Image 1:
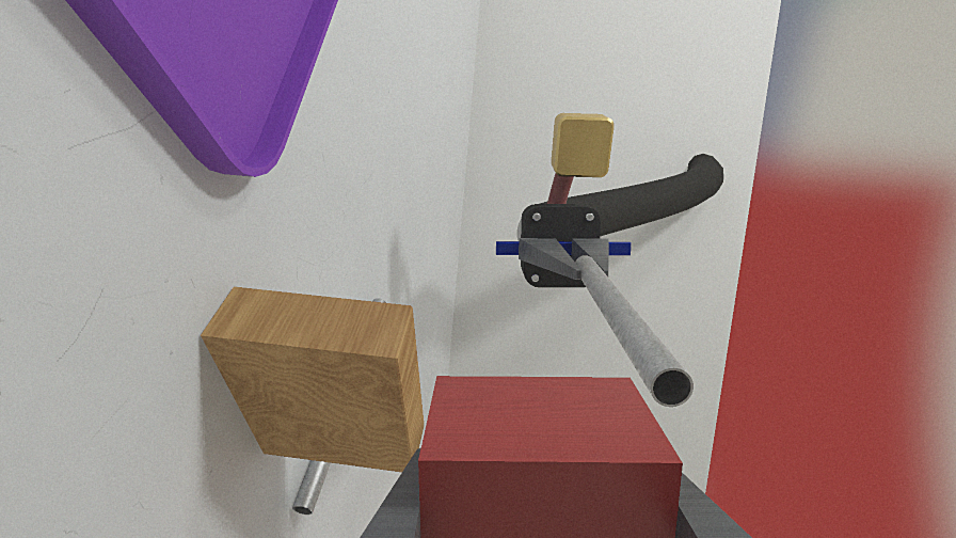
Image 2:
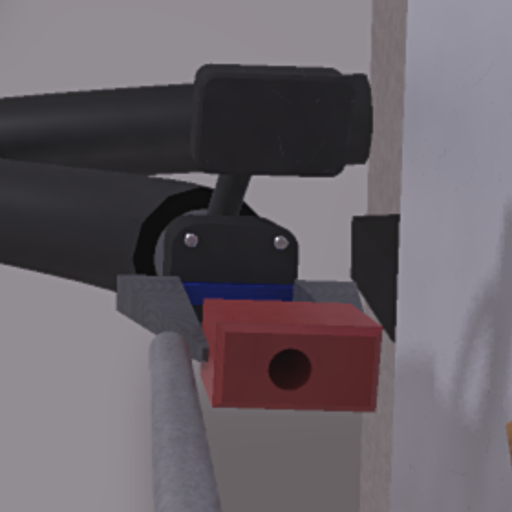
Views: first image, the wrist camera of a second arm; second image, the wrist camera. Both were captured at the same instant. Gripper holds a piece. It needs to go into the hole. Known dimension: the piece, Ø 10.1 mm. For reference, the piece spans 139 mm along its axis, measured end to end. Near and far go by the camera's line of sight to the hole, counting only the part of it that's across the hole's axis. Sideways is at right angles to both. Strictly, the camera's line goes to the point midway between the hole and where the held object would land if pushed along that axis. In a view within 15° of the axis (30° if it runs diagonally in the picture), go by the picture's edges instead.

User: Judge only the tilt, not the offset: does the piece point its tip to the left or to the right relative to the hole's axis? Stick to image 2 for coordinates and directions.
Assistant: right
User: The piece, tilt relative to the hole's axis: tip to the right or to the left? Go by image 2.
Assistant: right
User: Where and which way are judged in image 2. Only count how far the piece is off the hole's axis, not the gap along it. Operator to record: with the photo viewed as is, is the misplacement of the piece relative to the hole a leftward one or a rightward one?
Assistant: Leftward
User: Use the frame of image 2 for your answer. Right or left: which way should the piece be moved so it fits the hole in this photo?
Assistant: right
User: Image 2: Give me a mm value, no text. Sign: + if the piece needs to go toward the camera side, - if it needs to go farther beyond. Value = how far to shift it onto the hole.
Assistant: -21
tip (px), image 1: (671, 387)
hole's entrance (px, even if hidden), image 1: (540, 418)
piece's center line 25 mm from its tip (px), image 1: (644, 349)
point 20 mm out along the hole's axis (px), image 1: (532, 380)
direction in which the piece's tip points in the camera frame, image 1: [-0.05, 0.22, -0.97]
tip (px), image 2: (169, 351)
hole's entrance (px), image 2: (290, 369)
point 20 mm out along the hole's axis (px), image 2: (307, 392)
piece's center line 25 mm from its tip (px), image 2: (172, 380)
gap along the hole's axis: 6 mm
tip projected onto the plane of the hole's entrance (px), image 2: (167, 345)
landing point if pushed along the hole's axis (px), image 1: (680, 398)
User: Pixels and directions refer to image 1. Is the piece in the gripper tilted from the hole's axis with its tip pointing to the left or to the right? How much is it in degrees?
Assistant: 1° left
